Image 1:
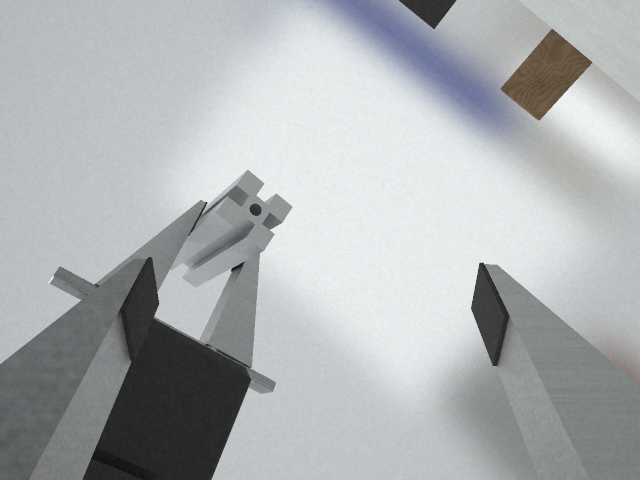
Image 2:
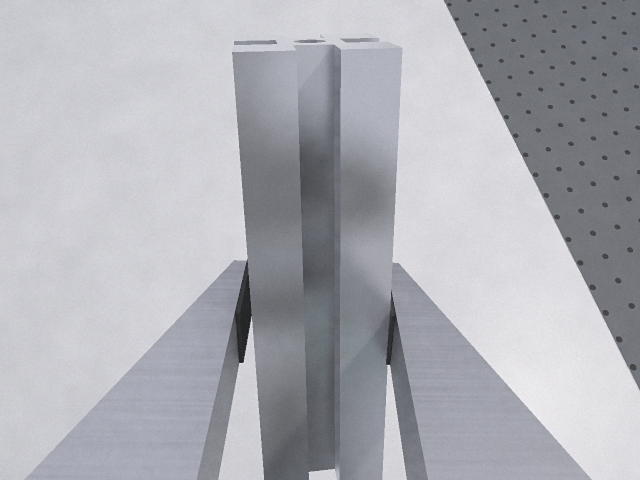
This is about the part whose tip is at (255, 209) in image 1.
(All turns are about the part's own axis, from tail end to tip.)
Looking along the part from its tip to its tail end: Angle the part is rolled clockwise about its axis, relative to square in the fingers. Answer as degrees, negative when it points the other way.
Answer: +7
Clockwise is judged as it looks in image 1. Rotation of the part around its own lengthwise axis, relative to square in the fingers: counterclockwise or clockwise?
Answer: Clockwise
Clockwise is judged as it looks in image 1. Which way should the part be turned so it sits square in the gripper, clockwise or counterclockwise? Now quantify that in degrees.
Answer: 7 degrees counterclockwise
